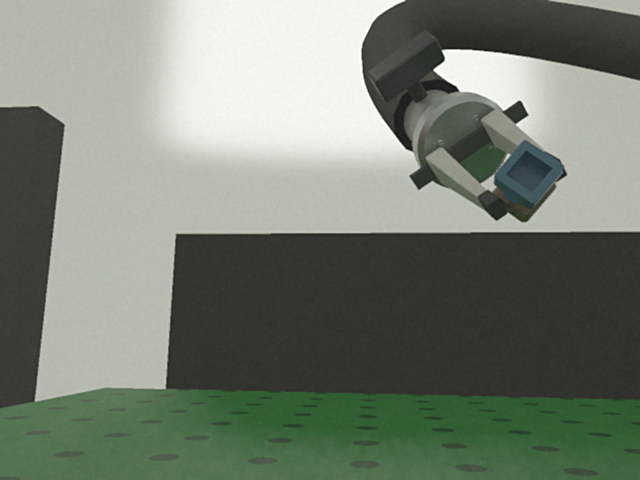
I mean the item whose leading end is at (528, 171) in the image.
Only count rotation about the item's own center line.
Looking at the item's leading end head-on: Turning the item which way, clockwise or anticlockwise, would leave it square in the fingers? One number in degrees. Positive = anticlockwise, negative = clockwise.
-17
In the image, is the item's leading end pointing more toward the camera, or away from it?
toward
